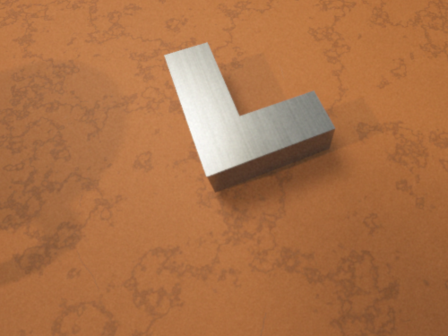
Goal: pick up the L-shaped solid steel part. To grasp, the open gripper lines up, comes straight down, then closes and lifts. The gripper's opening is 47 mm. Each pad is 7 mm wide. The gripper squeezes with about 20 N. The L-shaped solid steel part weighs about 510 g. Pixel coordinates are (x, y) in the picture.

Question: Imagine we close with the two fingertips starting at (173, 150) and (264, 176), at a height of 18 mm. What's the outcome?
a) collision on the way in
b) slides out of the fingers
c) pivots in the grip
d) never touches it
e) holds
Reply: b
